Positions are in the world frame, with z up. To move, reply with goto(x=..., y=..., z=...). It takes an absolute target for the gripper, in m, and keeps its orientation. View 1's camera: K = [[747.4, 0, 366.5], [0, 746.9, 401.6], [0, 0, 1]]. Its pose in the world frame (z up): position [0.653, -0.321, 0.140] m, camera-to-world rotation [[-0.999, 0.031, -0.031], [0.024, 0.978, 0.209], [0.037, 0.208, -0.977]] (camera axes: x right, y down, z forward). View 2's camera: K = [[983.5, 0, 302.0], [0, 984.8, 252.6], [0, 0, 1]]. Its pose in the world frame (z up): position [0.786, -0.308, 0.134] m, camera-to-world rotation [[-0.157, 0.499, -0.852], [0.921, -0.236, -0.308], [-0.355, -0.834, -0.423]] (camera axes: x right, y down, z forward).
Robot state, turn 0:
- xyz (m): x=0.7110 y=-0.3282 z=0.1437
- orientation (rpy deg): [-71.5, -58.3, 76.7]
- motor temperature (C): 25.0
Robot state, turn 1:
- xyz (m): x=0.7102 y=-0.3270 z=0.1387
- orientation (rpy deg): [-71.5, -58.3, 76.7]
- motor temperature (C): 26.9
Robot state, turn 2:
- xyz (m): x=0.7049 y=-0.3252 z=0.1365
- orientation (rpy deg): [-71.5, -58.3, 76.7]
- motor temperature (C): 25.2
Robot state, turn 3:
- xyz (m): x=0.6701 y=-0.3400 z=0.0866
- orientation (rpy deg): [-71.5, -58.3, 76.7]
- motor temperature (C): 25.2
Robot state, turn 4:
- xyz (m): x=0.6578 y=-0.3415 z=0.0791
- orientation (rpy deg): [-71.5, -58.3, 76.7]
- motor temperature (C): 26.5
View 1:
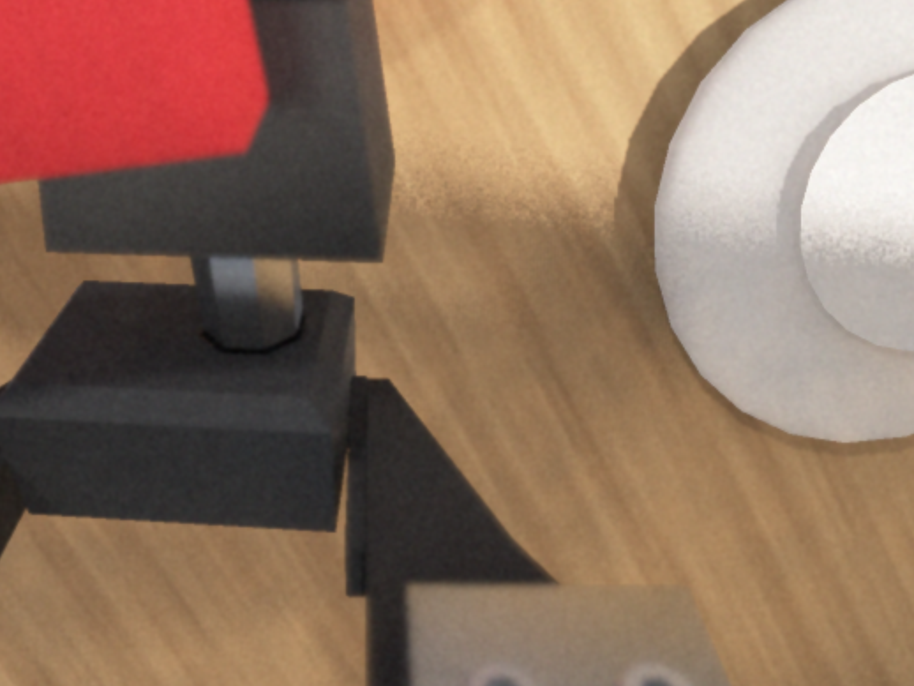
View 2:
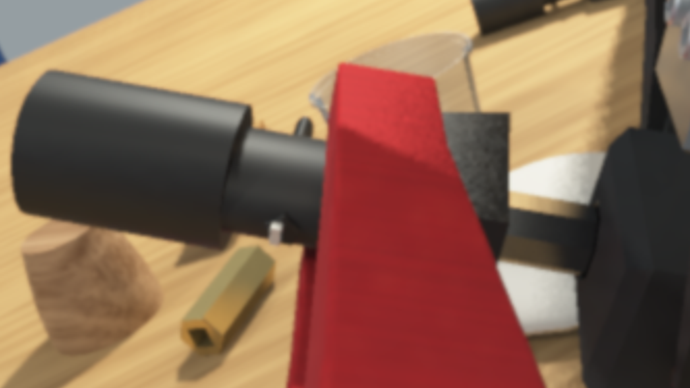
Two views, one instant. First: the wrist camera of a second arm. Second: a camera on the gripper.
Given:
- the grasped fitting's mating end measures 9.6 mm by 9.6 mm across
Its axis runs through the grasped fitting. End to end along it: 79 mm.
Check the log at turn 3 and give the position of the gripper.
x=0.6701 y=-0.3400 z=0.0866
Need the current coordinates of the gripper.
x=0.6578 y=-0.3415 z=0.0791
